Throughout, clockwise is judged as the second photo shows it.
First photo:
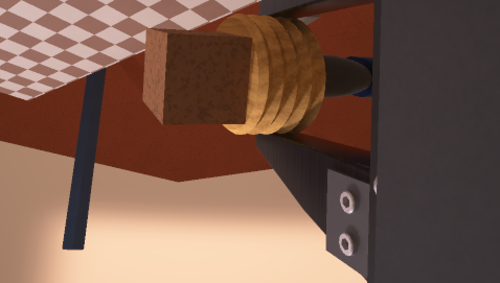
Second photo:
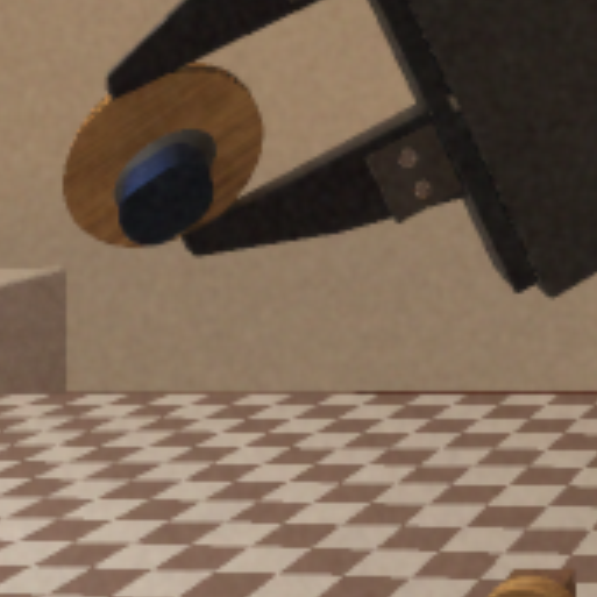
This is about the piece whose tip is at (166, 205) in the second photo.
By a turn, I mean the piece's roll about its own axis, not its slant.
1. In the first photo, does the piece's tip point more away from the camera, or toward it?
away
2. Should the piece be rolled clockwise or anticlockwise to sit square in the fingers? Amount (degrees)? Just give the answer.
7.8° clockwise
